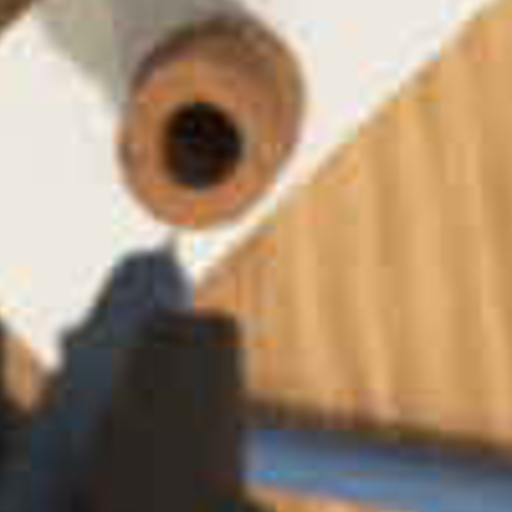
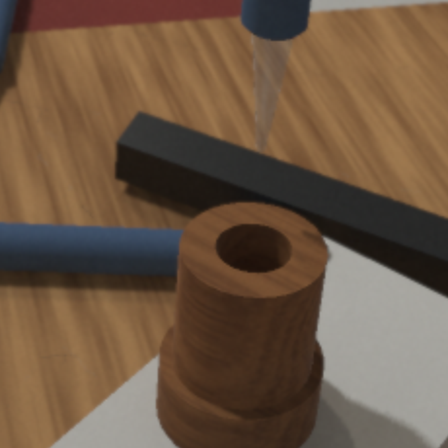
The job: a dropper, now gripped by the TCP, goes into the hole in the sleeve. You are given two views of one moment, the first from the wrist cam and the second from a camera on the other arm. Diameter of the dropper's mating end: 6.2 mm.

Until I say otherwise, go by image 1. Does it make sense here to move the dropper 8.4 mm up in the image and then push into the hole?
Yes. It's already straight, so go ahead.
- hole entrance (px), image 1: [199, 145]
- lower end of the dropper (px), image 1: [174, 236]
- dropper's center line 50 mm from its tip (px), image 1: [101, 393]
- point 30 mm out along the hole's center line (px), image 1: [169, 203]
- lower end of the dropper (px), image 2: [260, 150]
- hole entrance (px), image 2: [254, 247]
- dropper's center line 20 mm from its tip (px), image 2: [272, 35]
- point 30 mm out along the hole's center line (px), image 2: [272, 77]
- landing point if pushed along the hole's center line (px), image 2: [254, 212]
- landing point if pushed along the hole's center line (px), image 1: [185, 210]
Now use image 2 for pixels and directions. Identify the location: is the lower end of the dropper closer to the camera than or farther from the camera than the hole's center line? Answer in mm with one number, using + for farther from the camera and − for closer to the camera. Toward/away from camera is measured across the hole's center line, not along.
8.6
